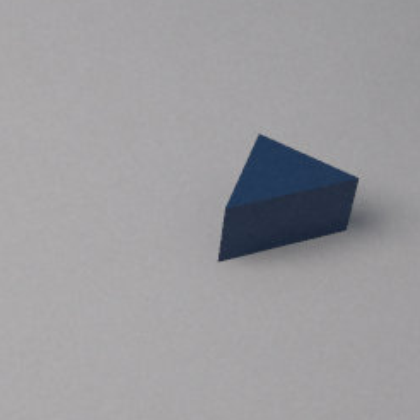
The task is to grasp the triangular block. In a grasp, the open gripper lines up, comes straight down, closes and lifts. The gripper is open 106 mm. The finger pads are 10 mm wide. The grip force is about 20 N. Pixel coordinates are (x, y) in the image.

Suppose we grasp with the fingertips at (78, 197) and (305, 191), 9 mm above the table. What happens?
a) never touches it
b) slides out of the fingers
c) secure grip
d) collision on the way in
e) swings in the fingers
d
